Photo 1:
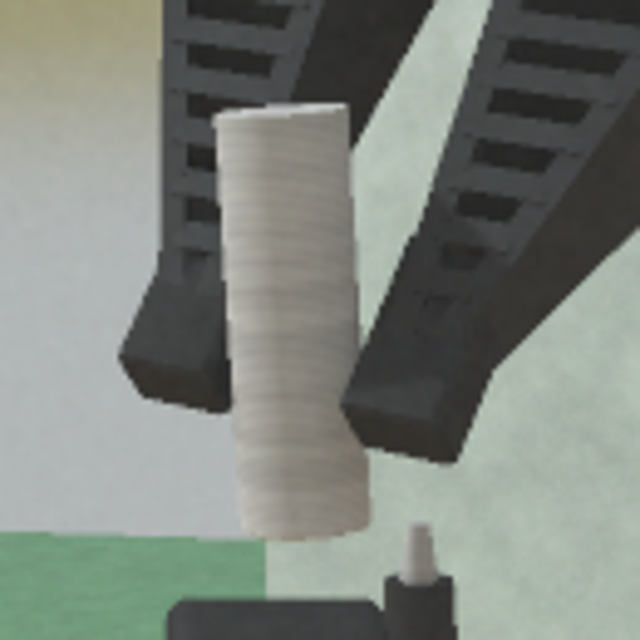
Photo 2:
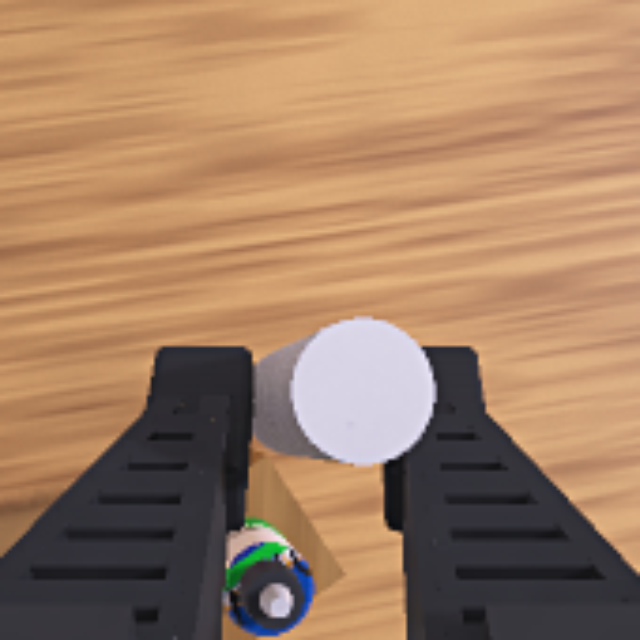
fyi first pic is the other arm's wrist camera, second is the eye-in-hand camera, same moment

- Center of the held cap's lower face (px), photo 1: [306, 526]
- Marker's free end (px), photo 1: [418, 522]
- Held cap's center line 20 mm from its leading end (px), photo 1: [293, 312]
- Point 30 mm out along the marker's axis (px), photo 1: [413, 220]
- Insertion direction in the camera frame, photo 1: [0.04, 0.99, 0.14]
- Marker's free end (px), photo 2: [280, 607]
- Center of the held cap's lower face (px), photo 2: [295, 401]
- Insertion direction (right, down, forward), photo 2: [-0.14, 0.13, 0.98]
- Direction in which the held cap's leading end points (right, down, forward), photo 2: [-0.17, 0.15, 0.97]
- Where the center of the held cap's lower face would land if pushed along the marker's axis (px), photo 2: [291, 401]
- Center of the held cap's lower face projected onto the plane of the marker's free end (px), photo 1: [307, 568]
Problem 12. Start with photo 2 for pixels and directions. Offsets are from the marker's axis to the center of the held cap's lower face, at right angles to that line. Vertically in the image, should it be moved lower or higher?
Lower
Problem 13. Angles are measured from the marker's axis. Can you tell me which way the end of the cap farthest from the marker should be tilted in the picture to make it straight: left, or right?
Left
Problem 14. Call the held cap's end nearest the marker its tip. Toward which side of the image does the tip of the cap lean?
Left
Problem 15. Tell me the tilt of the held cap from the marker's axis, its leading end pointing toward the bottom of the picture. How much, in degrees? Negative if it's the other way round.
1
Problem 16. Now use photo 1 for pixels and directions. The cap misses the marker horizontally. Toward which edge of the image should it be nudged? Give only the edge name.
right
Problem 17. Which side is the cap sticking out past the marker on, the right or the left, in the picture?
left
